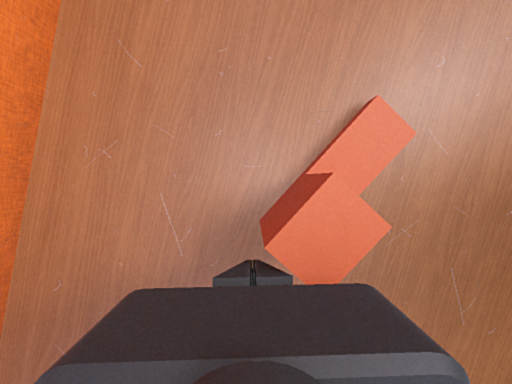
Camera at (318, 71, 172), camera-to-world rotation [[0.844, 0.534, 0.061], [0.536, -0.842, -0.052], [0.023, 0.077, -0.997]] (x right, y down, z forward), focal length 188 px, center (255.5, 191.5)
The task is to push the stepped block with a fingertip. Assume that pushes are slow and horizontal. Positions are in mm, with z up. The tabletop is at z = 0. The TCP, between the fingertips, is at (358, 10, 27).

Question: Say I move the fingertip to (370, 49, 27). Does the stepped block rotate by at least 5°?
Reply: No.

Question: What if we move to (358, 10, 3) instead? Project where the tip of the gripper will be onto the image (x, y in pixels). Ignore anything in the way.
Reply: (252, 256)

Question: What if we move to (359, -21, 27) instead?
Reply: (233, 301)

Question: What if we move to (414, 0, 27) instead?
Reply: (303, 313)

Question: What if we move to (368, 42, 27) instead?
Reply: (284, 241)

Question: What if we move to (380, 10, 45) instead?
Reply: (279, 296)
